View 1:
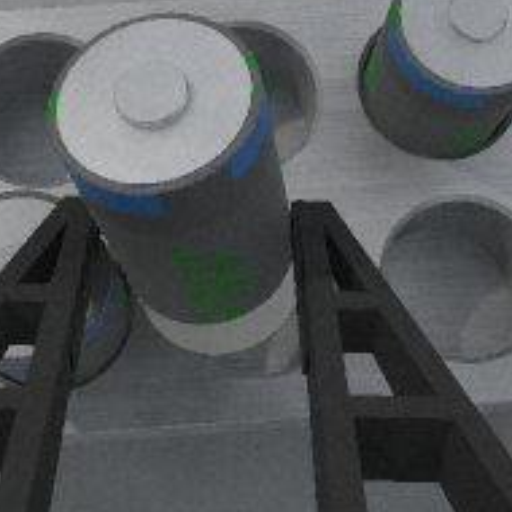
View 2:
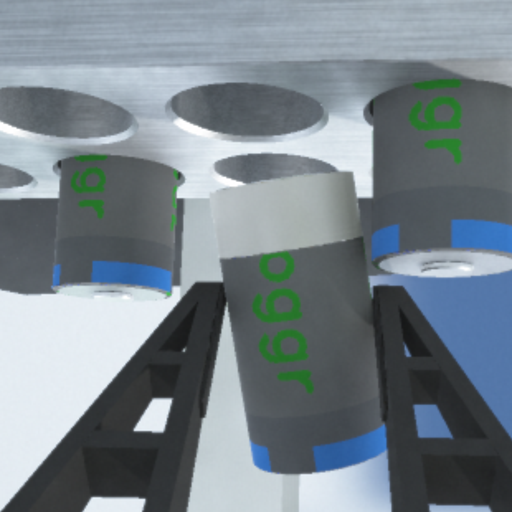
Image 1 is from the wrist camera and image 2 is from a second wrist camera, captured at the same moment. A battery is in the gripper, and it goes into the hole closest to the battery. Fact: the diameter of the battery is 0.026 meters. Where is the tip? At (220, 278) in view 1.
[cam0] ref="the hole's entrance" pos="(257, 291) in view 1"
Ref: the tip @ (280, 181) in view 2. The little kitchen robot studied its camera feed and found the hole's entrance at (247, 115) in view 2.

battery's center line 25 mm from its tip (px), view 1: (191, 201)
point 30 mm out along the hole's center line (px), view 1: (266, 254)
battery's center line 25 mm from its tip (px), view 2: (302, 318)
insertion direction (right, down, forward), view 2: [0.02, -0.99, 0.15]
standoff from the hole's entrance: 12.1 mm
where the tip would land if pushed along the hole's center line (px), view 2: (282, 116)
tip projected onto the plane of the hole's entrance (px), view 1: (220, 291)
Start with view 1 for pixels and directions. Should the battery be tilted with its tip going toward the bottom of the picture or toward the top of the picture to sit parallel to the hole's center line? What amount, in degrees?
14.3° up
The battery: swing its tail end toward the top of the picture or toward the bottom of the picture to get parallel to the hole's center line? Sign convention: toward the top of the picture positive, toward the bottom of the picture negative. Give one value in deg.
-14.3
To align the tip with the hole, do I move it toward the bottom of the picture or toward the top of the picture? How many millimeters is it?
0.1 mm down
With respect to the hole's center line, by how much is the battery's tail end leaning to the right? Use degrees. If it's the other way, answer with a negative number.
-9.7
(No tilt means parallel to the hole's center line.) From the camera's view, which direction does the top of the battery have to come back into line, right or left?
Right
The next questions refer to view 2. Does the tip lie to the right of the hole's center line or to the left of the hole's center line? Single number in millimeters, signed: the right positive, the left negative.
6.4
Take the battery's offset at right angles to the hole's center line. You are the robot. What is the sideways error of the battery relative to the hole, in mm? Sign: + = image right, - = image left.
+6.4 mm
